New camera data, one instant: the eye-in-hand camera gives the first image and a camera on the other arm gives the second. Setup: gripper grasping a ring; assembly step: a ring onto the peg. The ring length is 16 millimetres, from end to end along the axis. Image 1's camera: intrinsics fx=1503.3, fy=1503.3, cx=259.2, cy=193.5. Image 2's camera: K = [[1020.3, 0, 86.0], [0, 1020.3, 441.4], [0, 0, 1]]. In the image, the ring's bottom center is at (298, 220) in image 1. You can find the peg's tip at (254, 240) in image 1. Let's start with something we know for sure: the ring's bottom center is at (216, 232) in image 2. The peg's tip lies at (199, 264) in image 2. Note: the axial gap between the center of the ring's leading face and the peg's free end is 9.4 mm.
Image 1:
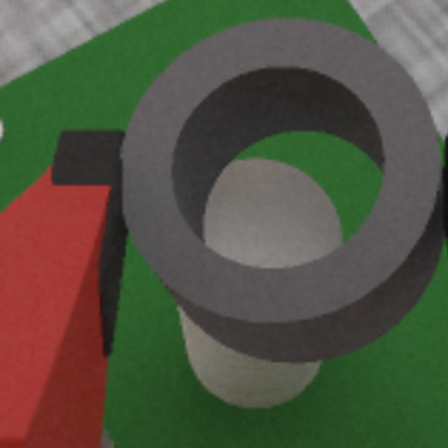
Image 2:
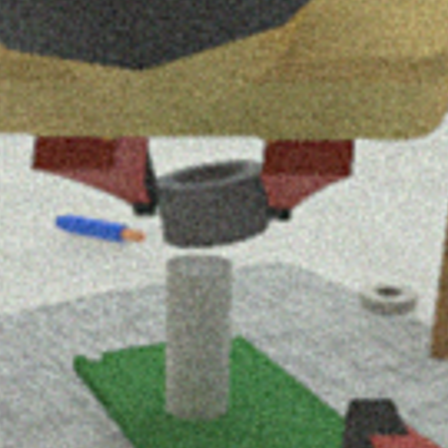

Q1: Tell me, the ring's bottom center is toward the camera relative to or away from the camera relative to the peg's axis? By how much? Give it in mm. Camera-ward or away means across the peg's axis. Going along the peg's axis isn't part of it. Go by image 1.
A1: 0.8 mm toward
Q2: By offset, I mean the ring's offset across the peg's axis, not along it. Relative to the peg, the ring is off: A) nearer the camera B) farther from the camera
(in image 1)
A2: A
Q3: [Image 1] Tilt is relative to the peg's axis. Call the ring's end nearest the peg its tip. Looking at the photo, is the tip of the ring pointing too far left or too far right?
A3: It's pointing too far right.
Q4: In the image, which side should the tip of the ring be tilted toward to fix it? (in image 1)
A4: Left
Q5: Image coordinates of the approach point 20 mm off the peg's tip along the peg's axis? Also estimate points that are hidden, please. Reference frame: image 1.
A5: (254, 175)
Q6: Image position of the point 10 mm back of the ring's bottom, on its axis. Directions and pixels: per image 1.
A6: (285, 187)
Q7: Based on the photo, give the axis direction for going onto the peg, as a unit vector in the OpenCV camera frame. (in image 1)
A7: [0.00, 0.33, 0.94]
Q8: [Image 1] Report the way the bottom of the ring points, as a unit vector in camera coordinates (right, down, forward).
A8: [0.15, 0.33, 0.93]
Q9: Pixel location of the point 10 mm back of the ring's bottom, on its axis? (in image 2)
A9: (211, 196)
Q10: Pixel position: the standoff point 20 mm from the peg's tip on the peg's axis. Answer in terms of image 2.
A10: (201, 192)
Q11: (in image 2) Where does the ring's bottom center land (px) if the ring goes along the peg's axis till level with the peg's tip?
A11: (215, 265)
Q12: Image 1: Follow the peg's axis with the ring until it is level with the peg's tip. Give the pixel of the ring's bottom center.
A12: (296, 248)
